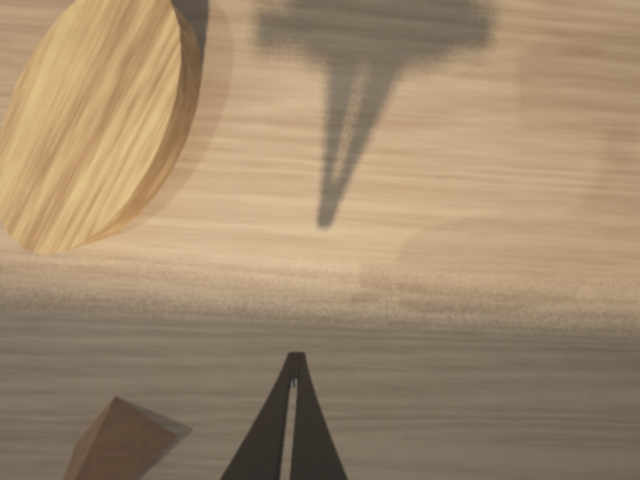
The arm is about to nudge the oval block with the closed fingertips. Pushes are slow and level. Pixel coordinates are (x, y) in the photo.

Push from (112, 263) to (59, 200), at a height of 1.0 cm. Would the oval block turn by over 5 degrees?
Yes.
